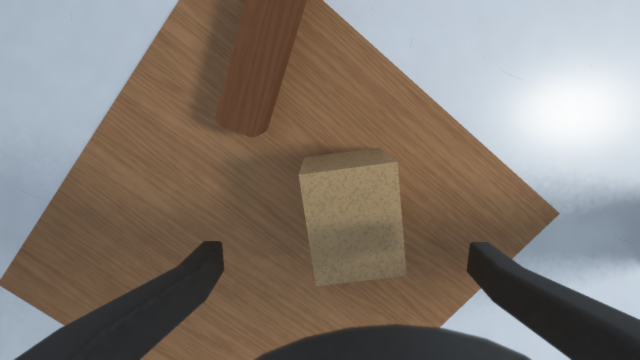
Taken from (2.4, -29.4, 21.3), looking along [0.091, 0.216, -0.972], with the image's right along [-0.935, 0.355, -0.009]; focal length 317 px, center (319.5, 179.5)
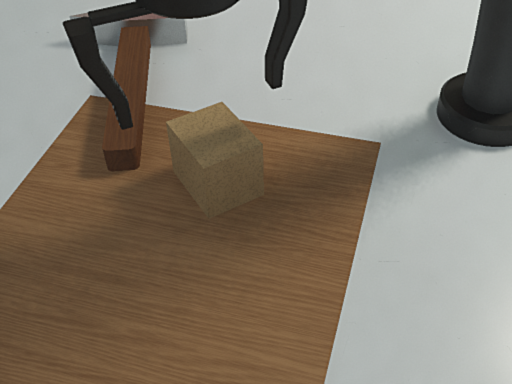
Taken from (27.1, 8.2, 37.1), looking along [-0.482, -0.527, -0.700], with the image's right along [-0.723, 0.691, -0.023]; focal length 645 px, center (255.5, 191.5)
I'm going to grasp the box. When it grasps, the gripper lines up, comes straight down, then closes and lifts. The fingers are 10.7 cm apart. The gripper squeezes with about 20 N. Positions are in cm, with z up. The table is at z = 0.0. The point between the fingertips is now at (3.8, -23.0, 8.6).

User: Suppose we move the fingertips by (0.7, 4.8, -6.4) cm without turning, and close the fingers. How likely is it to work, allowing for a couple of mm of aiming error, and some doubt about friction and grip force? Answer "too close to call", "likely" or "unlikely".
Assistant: unlikely
